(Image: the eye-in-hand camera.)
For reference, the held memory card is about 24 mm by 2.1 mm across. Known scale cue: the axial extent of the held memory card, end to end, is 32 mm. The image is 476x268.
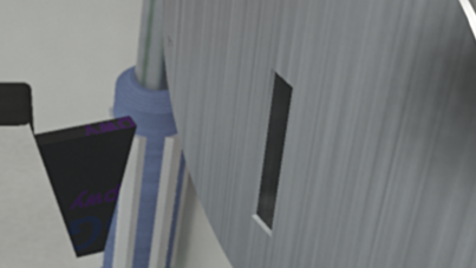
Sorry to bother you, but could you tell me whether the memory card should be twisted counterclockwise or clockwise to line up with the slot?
Counterclockwise
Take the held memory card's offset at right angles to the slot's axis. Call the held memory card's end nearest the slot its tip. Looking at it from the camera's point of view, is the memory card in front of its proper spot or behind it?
front
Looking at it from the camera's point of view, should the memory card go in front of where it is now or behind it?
behind
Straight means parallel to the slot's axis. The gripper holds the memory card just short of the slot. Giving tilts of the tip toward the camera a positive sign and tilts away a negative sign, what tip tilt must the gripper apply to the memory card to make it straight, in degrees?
+5.1°
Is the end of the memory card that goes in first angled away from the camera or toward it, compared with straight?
away
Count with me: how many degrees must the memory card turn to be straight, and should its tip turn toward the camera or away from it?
5.1 degrees, toward the camera.
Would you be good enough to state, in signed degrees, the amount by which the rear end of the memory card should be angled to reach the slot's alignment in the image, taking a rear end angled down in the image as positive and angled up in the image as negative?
+4.8°
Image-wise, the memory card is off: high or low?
High
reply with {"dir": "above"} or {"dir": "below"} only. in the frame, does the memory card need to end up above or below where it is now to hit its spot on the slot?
{"dir": "below"}
